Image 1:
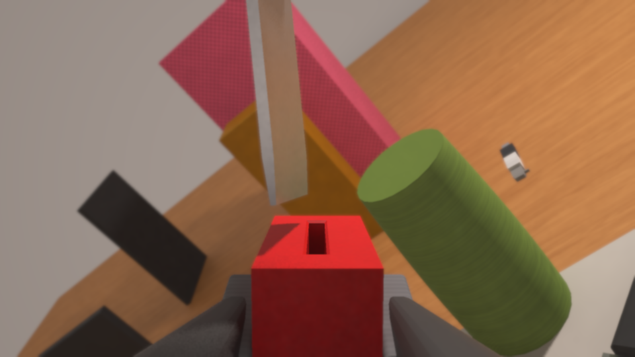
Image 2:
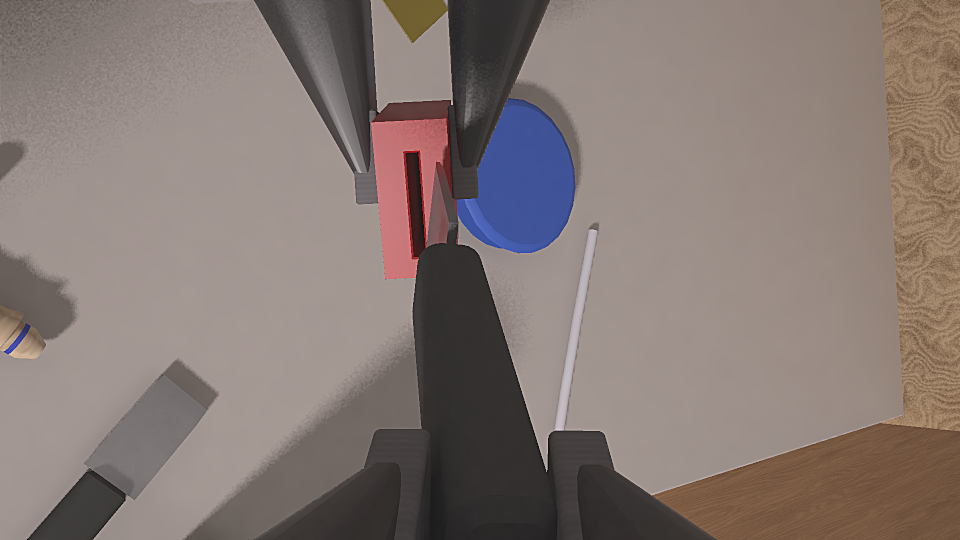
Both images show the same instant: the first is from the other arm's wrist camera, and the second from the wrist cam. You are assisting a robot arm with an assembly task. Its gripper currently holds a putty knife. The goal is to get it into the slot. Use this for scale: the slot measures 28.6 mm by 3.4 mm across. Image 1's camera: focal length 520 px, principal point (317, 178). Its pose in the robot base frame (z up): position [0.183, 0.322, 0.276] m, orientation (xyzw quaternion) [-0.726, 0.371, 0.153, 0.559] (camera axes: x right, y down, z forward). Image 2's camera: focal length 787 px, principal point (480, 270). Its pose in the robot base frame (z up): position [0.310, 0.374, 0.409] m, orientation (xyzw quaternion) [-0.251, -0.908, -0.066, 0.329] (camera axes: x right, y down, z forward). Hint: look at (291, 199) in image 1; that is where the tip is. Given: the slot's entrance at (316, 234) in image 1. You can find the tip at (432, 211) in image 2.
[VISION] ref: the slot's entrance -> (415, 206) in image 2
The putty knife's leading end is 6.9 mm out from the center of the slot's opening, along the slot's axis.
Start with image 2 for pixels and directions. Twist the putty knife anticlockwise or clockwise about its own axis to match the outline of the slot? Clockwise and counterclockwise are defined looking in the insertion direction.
anticlockwise
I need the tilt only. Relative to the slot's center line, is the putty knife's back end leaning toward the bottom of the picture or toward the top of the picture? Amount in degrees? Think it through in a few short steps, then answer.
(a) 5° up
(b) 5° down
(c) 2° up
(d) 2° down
Tip at (432, 211)
50 mm back along its center line: (446, 289)
If it were straight, that would be at (420, 271)
The difference has a component of 19.4 px toward the bottom of the picture
At about 4.75 px/mm, that's 19.4 / 4.75 = 4.1 mm
Its back end leans asin(4.1 / 50) = 5° that way, so its tip points toward the top of the picture
Answer: b
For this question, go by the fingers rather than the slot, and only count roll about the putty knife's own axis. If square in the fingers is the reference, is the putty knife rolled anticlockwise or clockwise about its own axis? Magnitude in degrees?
clockwise, 7°
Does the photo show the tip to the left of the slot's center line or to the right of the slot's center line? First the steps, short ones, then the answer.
Tip at (432, 211), slot at (415, 206)
Gap along the axis ≈ 6.9 mm
Pushed straight in, it lands at (433, 205)
Its miss has a component of 17.7 px to the right
Scale that way ≈ 3.75 px/mm
Offset = 17.7 / 3.75 = 4.7 mm
Answer: right
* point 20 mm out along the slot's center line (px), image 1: (316, 129)
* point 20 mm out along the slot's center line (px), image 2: (410, 225)
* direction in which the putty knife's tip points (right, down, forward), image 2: [-0.11, -0.38, 0.92]
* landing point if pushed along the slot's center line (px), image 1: (291, 234)
